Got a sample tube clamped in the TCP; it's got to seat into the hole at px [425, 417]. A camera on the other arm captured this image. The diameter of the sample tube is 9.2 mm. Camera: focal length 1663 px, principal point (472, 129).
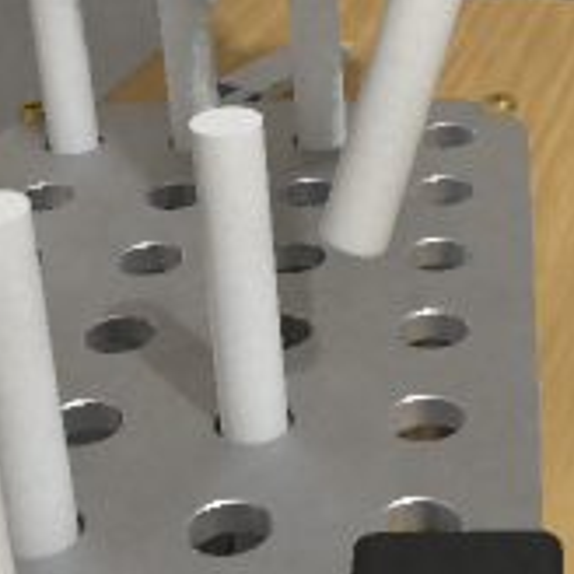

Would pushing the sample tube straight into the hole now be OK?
Not yet. Tilt the sample tube's rear end 18.5° left and 5.9° toward the camera, pivoting on its bottom. Shift the sample tube 8.5 mm right and 0.9 mm away from the camera. Then push it straight in.
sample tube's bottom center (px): (352, 242)
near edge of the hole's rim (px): (427, 439)
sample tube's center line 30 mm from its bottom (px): (416, 26)
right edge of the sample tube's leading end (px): (383, 250)
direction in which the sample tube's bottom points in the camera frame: [-0.28, 0.92, 0.28]
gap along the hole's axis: 28.2 mm
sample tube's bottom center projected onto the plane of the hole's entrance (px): (363, 425)
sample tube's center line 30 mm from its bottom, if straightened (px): (338, 25)
